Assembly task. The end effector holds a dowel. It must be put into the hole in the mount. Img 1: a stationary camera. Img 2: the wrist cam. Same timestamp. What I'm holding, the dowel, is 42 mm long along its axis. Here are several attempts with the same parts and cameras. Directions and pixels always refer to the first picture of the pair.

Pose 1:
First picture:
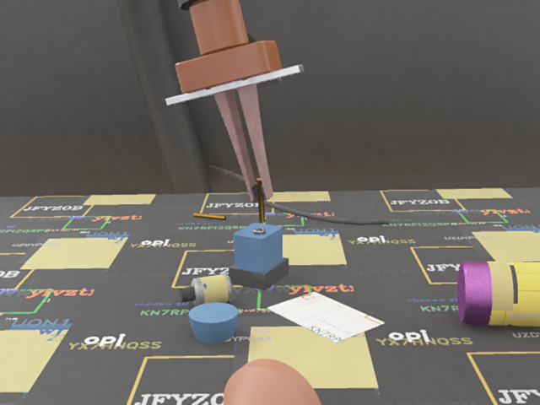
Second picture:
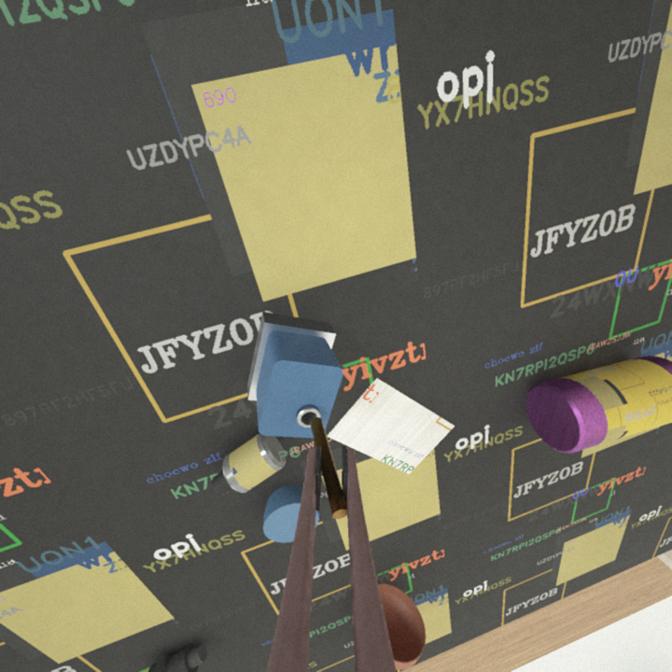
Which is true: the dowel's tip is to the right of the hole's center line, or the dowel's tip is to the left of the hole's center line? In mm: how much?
3 mm right
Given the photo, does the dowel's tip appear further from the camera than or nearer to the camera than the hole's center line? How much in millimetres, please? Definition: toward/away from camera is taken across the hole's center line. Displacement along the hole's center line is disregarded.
3 mm further
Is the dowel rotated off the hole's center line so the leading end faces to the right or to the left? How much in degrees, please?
1.9 degrees right
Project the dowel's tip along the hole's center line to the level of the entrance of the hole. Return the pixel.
(262, 228)
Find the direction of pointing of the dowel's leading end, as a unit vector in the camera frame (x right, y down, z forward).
[0.05, 0.92, 0.39]

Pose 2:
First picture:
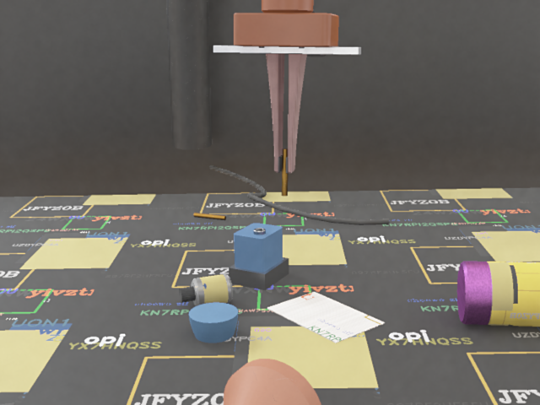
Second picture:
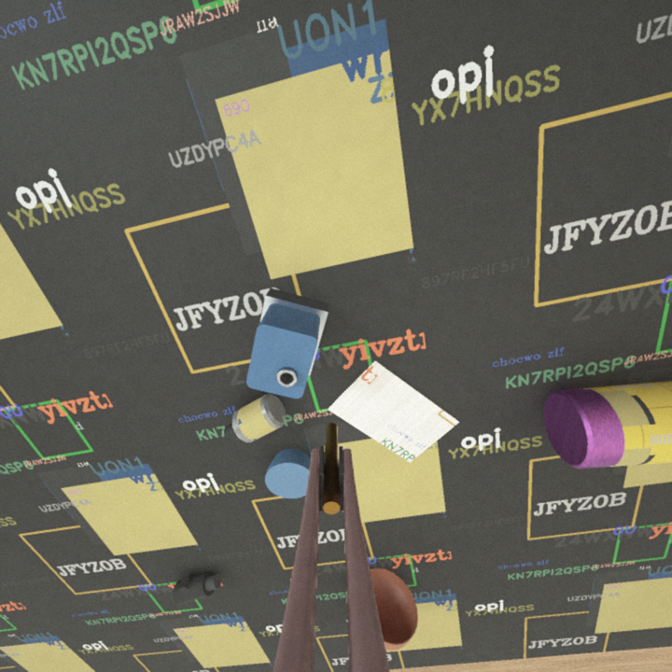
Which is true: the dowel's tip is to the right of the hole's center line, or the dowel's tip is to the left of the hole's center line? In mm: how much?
24 mm right
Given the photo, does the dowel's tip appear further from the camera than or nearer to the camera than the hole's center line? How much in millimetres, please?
9 mm nearer
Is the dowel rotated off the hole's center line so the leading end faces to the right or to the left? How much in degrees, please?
1.8 degrees left
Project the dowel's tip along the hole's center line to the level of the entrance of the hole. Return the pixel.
(285, 232)
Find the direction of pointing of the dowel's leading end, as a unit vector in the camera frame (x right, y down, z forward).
[-0.01, 0.98, 0.22]

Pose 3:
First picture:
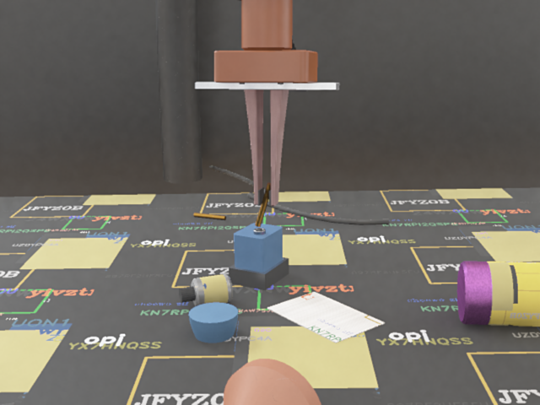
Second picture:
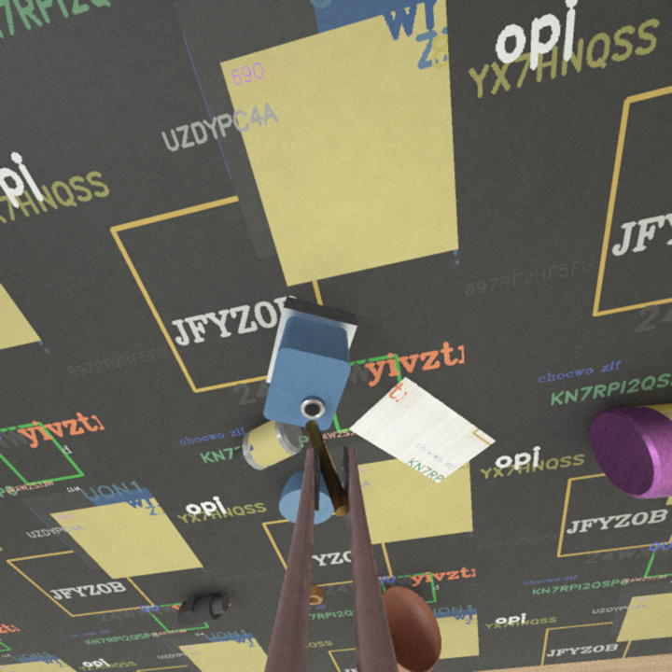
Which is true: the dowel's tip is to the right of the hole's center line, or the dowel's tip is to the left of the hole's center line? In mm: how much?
2 mm left
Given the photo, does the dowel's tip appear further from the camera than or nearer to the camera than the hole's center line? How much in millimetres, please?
4 mm nearer
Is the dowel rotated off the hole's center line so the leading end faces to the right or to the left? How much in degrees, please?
17.0 degrees left
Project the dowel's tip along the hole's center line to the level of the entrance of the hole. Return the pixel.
(257, 230)
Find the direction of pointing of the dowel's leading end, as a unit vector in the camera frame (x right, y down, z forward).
[-0.28, 0.89, 0.35]

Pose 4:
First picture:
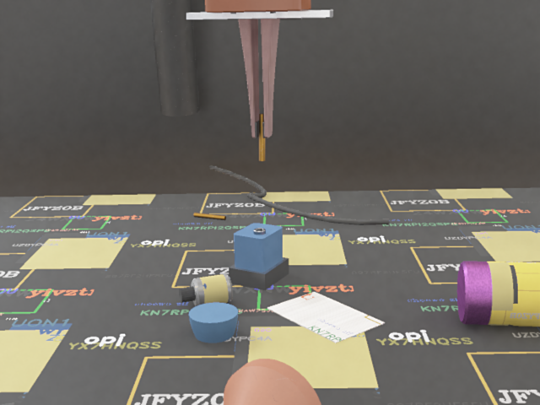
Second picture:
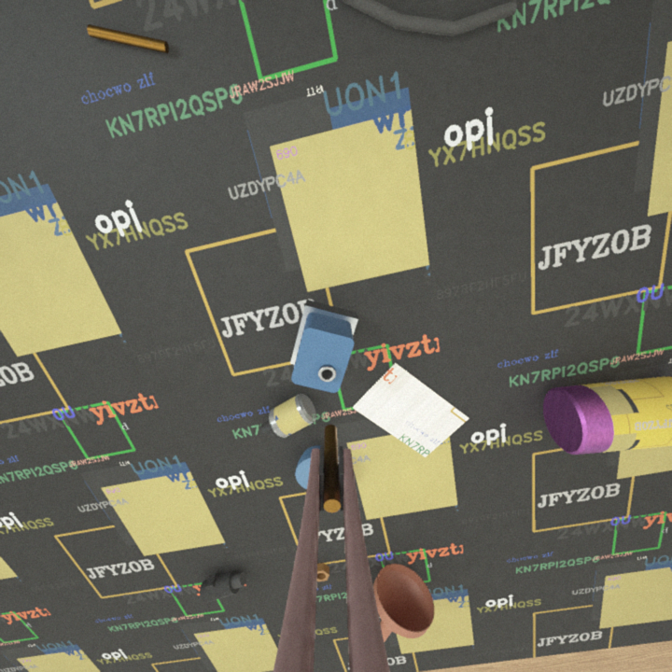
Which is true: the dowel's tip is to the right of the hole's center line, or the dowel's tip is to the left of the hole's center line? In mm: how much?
4 mm right
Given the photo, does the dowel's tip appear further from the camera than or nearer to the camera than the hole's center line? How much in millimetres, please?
6 mm further
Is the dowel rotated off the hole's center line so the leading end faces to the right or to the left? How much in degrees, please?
1.4 degrees left
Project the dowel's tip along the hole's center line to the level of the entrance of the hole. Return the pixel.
(263, 227)
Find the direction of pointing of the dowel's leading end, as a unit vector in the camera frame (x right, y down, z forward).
[0.00, 0.97, 0.23]
